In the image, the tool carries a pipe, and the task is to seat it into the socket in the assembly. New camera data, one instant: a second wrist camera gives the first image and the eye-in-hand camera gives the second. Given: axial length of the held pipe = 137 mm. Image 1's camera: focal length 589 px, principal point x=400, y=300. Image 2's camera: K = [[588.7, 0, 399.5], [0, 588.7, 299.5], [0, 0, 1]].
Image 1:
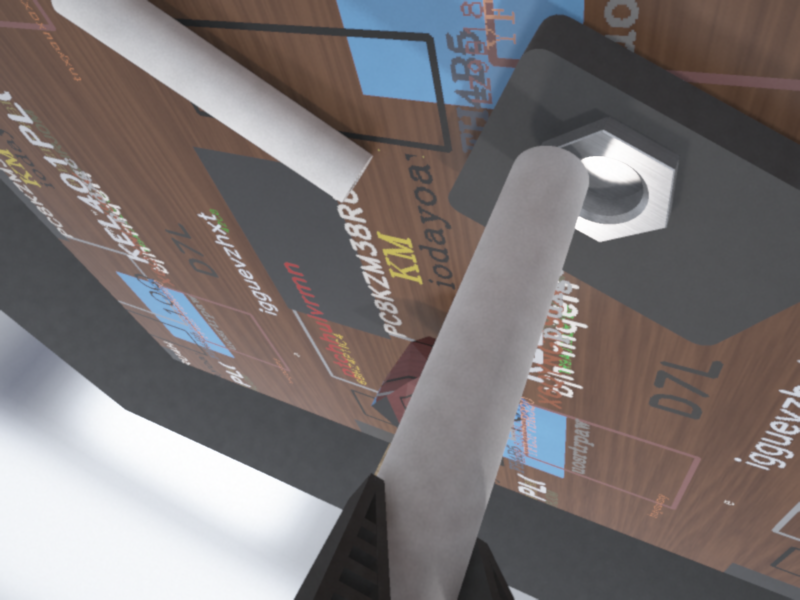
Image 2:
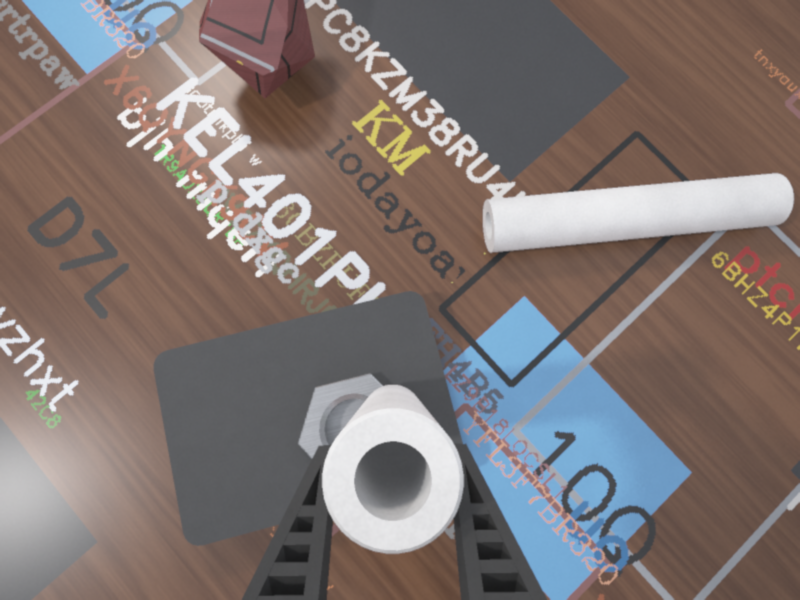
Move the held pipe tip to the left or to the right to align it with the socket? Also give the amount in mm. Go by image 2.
15.3 mm left
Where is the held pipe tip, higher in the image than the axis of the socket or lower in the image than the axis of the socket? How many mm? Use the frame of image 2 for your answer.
5.5 mm higher
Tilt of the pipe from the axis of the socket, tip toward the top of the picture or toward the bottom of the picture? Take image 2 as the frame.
up
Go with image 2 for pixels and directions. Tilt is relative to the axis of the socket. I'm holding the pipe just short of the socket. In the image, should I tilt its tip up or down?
Down
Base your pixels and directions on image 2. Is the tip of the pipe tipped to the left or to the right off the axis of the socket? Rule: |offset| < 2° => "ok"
ok
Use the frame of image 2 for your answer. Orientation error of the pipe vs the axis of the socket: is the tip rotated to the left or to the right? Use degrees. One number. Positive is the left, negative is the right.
-1
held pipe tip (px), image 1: x=549, y=177
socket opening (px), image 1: x=601, y=192
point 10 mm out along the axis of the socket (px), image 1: x=592, y=214
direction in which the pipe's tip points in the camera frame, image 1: [0.38, -0.75, 0.54]
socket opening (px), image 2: x=354, y=428
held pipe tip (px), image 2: x=392, y=414
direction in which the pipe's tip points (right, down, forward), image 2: [-0.01, 0.11, 0.99]
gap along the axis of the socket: 3.8 mm
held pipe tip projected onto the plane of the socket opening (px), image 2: x=392, y=414
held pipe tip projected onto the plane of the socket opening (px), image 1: x=553, y=169
